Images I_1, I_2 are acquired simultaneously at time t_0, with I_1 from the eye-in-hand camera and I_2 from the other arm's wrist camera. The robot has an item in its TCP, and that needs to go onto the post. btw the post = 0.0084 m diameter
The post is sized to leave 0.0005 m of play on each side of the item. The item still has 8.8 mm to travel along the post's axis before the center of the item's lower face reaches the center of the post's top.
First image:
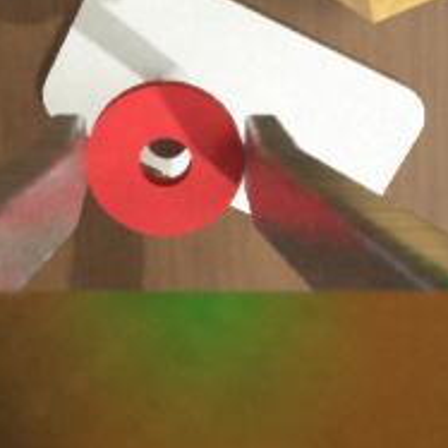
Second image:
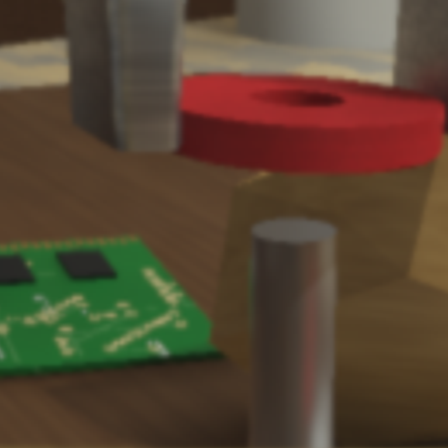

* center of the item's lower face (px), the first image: (165, 154)
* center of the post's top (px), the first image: (167, 138)
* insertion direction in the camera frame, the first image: [0.05, -0.24, 0.97]
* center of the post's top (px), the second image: (293, 230)
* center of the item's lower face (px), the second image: (295, 143)
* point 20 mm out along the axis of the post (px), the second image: (297, 28)
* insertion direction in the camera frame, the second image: [-0.02, 0.99, 0.13]
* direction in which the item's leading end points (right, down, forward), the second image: [-0.05, 0.99, 0.10]
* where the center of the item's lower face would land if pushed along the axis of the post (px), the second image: (293, 230)
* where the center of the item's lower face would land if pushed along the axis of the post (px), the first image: (167, 138)
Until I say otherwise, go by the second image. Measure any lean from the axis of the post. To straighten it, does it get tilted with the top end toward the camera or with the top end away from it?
Top toward
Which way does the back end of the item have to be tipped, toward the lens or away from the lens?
Toward the lens
